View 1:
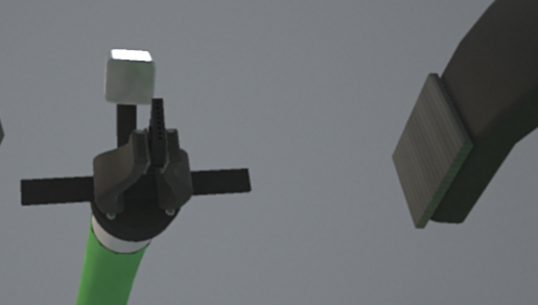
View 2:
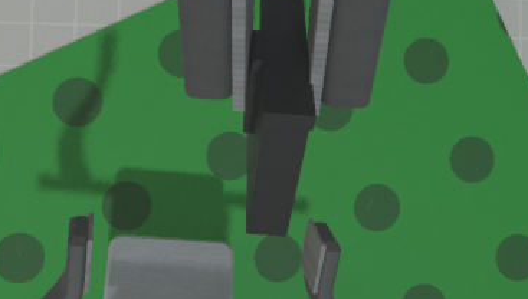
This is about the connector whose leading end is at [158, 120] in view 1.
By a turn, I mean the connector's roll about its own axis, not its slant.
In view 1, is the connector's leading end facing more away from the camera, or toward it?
Toward

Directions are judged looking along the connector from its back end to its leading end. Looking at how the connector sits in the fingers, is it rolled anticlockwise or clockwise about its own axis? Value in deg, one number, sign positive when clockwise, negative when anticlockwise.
-4

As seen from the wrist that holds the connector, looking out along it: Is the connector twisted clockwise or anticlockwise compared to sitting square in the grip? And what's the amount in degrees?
Anticlockwise, 4°

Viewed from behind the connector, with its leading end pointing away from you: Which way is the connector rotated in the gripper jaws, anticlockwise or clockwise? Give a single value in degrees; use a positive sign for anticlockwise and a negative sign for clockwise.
4

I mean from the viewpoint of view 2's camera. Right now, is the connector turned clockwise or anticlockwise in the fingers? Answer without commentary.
Anticlockwise
